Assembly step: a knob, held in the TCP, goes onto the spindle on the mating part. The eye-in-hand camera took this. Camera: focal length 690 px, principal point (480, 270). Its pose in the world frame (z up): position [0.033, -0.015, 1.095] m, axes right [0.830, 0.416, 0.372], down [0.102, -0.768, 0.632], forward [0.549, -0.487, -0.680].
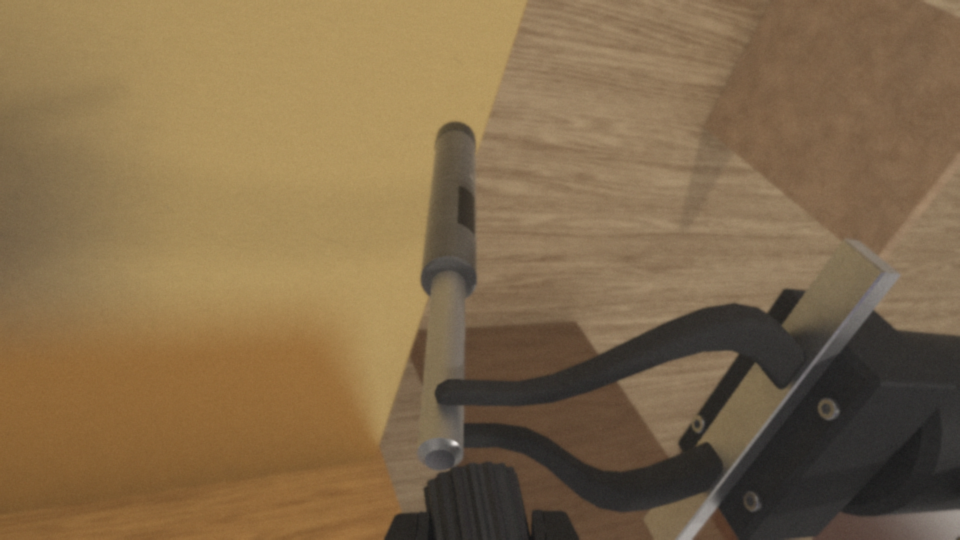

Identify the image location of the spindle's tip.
(439, 460)
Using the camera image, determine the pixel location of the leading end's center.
(470, 482)
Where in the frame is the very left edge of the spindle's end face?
(424, 460)
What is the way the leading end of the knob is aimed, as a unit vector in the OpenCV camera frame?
[-0.18, -0.76, 0.62]
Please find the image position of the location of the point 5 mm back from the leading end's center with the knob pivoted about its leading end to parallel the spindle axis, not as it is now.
(470, 505)
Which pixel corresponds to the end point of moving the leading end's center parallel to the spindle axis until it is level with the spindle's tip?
(470, 459)
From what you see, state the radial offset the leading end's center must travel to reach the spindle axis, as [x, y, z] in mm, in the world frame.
[-4.8, -2.6, -2.1]
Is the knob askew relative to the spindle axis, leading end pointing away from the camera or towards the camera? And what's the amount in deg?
towards, 18°
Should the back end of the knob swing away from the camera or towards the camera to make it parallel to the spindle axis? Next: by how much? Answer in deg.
towards, 18°
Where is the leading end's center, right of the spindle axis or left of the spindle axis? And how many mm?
right, 6 mm
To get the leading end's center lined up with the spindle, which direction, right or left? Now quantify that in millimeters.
left, 6 mm
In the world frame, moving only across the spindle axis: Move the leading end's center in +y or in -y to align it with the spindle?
-y
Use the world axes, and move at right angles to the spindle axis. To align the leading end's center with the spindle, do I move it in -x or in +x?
-x
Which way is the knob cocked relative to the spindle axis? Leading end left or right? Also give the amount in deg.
left, 10°
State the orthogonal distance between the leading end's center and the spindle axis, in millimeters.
6 mm
